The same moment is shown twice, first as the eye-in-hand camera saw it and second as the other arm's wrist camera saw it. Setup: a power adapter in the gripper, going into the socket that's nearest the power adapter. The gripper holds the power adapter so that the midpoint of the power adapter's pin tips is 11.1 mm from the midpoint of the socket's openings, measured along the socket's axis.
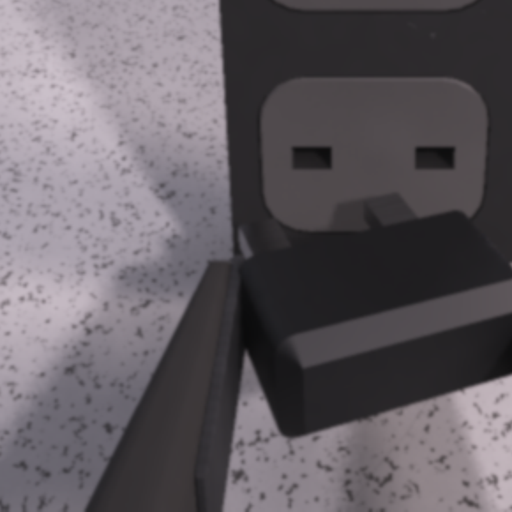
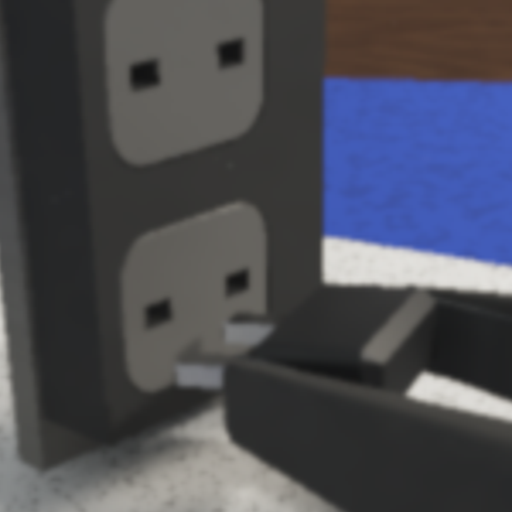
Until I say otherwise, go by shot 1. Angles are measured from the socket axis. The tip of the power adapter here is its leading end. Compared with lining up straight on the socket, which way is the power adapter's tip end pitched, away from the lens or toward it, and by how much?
Away from the lens, 4°

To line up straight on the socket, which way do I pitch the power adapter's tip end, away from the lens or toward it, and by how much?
Toward the lens, 4°

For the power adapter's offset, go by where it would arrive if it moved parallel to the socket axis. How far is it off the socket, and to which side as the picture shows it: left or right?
9.3 mm to the left

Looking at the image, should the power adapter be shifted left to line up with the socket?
No

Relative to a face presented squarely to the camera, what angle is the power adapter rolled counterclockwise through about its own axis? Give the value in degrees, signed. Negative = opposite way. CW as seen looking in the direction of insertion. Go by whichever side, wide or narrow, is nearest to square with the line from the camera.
-26

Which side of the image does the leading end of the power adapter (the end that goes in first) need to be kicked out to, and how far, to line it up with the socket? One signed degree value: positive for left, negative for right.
-21°

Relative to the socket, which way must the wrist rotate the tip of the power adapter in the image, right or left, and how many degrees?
Right, 21 degrees

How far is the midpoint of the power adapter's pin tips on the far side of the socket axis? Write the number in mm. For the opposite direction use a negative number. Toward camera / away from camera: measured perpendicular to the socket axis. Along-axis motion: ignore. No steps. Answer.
4.6

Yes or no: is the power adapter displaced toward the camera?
No
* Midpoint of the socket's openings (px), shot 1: (373, 158)
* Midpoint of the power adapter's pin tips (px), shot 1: (319, 217)
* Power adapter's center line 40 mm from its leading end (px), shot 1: (416, 370)
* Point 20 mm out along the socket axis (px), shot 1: (375, 227)
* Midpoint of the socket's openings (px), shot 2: (198, 298)
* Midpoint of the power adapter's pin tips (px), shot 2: (206, 346)
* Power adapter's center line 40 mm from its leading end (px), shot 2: (410, 360)
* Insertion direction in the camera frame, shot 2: [-0.69, -0.32, 0.65]
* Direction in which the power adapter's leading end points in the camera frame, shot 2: [-0.89, -0.11, 0.44]
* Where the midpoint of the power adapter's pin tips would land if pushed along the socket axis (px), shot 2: (165, 333)
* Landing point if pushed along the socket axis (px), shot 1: (321, 179)
